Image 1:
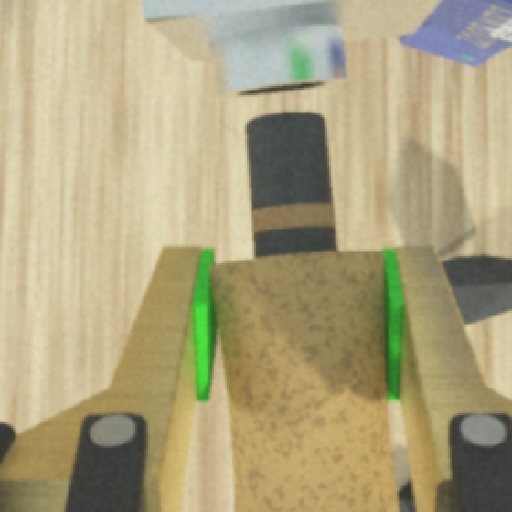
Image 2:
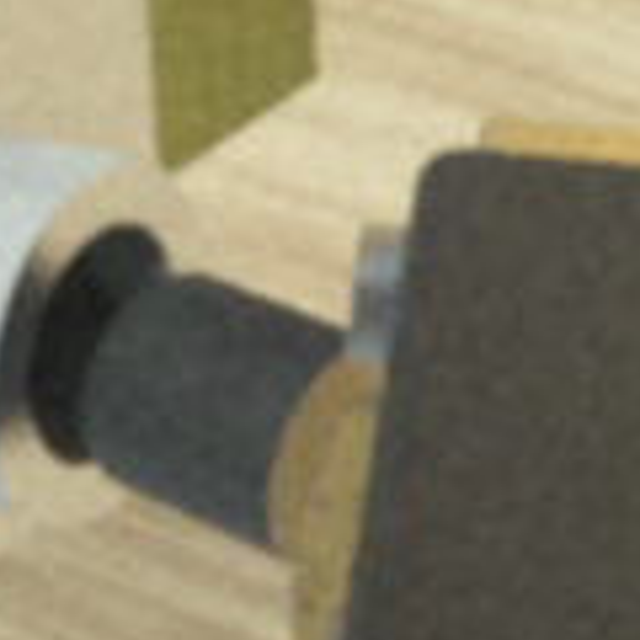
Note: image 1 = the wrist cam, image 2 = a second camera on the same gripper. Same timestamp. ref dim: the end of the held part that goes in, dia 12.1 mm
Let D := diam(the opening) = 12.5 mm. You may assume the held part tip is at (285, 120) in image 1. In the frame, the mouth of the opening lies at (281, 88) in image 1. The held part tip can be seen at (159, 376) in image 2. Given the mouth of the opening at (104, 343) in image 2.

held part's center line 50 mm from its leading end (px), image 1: (314, 482)
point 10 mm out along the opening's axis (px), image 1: (290, 154)
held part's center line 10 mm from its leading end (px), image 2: (299, 435)
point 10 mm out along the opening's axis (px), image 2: (257, 380)
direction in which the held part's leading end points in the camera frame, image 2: [-0.82, -0.20, 0.54]
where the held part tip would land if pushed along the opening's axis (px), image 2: (85, 358)
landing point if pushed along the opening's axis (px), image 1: (281, 87)
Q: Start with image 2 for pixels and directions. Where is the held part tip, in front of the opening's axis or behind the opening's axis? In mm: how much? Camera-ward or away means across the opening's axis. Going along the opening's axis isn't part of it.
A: in front, 1.4 mm
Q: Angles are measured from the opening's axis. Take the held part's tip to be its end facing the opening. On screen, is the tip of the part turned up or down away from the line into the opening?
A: up
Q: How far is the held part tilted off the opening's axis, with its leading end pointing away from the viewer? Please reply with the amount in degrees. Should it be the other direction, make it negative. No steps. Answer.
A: 6
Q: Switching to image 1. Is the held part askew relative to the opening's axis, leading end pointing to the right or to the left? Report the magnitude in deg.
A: right, 2°
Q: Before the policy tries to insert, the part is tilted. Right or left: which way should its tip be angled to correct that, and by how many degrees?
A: Left, 2 degrees
